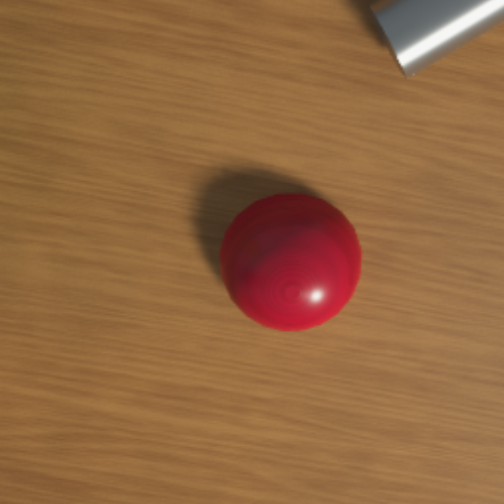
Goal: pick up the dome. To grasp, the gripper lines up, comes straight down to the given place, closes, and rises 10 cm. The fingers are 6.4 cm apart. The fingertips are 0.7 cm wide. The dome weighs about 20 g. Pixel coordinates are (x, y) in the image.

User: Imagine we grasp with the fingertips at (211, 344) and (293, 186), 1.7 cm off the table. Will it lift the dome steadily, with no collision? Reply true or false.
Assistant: false
